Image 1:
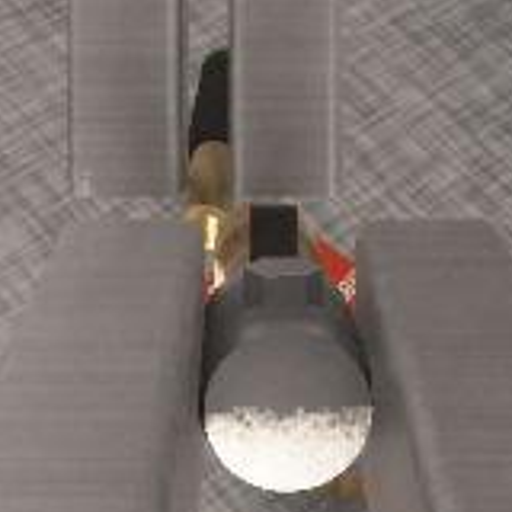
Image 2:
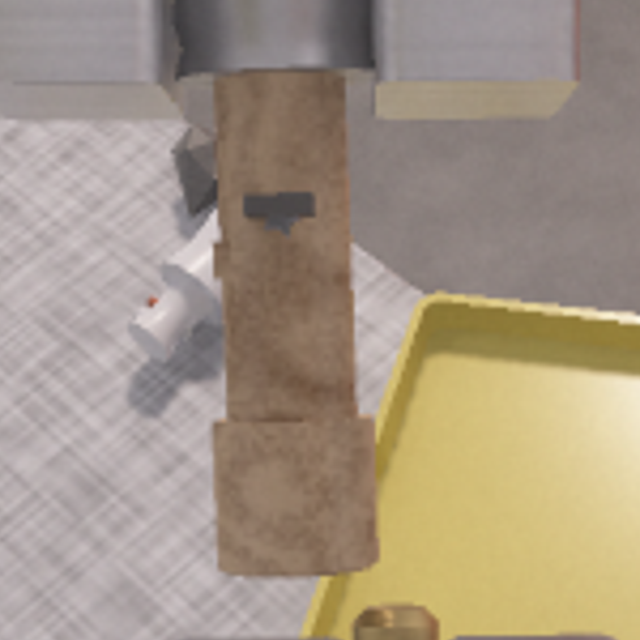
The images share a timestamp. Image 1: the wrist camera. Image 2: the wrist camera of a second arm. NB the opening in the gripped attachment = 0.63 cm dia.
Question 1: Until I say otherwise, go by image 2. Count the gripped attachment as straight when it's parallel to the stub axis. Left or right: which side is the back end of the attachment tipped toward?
Left

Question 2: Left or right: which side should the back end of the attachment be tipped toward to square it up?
Right

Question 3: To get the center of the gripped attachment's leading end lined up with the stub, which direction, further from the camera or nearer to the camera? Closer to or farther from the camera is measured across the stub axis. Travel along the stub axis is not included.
nearer

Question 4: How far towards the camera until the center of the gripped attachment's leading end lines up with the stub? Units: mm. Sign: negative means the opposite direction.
1.0

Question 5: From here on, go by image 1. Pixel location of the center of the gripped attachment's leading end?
(264, 247)

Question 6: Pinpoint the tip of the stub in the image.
(204, 232)

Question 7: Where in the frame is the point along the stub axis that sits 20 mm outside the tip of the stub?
(198, 286)

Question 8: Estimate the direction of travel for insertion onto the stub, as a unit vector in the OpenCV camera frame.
[0.00, -0.16, 0.99]

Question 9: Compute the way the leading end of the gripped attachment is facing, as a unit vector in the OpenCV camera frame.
[-0.03, -0.14, 0.99]

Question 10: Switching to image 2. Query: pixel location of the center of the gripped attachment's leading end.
(298, 567)

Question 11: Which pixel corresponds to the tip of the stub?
(394, 607)

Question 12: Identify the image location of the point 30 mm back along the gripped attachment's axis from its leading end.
(279, 112)

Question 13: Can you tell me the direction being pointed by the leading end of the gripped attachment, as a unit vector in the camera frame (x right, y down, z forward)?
[0.04, 0.99, 0.10]

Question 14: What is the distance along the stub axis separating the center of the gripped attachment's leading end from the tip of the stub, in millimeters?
2.6 mm

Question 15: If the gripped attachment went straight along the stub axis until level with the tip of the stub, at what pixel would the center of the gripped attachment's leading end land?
(299, 606)

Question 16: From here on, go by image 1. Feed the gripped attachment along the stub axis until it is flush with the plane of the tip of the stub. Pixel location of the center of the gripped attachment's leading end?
(264, 241)
